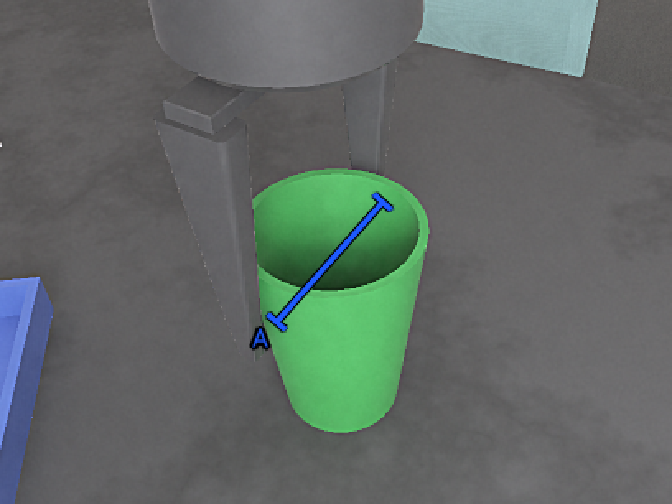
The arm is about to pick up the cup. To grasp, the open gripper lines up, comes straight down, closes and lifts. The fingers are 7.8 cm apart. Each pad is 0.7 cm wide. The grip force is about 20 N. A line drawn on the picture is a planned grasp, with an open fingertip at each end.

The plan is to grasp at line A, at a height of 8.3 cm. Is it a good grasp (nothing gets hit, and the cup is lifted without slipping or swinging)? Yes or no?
Yes
